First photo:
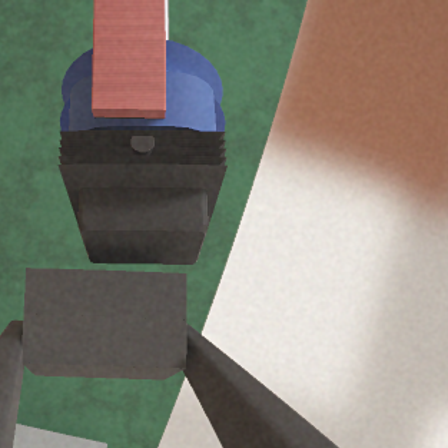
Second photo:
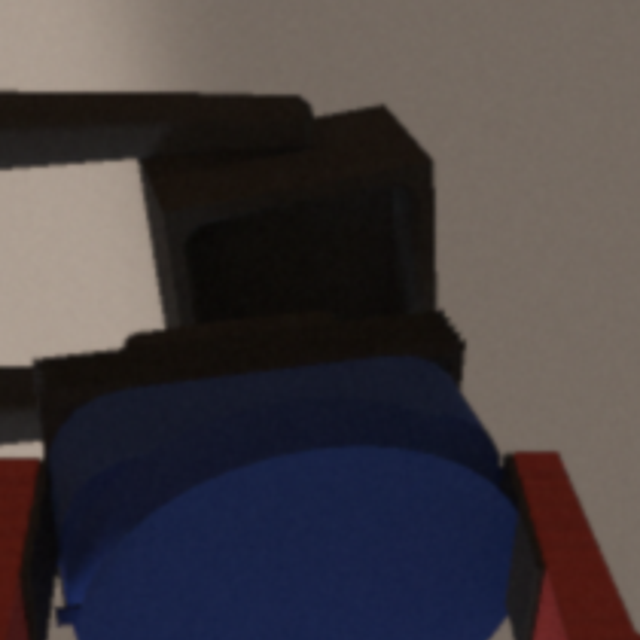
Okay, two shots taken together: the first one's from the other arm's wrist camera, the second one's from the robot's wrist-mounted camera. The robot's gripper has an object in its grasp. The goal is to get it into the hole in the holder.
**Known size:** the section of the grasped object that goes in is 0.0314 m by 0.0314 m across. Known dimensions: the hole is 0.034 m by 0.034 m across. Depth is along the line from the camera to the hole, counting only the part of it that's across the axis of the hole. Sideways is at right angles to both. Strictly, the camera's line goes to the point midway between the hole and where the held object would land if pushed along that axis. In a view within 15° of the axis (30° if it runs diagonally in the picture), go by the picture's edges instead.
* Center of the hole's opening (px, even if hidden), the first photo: [104, 288]
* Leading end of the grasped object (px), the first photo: [143, 248]
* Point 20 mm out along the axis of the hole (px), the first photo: [105, 222]
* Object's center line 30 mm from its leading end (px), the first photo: [142, 146]
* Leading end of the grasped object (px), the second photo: [229, 408]
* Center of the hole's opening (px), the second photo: [311, 309]
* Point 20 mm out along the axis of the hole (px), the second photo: [348, 375]
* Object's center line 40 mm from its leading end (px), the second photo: [297, 571]
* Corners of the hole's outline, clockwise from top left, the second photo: [188, 229], [414, 185], [419, 380], [215, 424]
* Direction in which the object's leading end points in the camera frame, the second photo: [-0.24, -0.58, 0.78]
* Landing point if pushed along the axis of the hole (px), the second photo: [219, 383]
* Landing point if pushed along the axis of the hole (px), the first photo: [142, 276]
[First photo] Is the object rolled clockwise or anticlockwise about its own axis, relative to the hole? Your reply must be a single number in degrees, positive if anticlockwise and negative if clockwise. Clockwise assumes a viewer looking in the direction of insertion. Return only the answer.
-6
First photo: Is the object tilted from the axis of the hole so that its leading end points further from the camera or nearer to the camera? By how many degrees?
0°
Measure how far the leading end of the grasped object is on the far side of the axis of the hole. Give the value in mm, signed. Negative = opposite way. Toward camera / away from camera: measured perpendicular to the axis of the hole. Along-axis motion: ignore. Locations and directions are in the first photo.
-14.9
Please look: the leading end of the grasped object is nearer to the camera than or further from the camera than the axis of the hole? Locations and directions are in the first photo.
Nearer
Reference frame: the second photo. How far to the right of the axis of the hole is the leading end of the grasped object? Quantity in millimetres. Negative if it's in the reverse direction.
-17.6
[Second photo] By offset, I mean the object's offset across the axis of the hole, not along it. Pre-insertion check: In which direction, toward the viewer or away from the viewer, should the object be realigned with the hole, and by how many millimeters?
Toward the viewer, 4.7 mm
